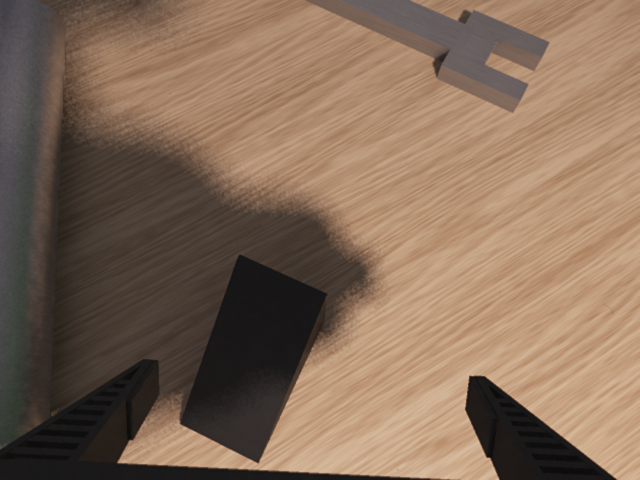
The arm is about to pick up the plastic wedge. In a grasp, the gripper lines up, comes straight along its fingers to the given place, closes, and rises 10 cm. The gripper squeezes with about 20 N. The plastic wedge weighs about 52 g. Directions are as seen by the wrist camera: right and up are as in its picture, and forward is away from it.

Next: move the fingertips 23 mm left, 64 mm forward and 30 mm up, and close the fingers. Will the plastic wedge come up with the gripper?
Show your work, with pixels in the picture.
Open fingertips: (147, 253) and (358, 263)
Their height above the table: 43 mm
Way in: clear.
The fingers overlap it by 8 mm from their tips.
They meet a corner or a slope.
That's too steep for friction to hold.
Answer: No.

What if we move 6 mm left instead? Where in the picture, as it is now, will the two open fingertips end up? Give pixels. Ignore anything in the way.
(134, 377) and (442, 392)

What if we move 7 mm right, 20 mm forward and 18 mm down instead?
(204, 422) and (473, 436)

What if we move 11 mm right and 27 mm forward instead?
(221, 355) and (479, 367)

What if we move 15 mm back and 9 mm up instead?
(140, 355) and (483, 371)
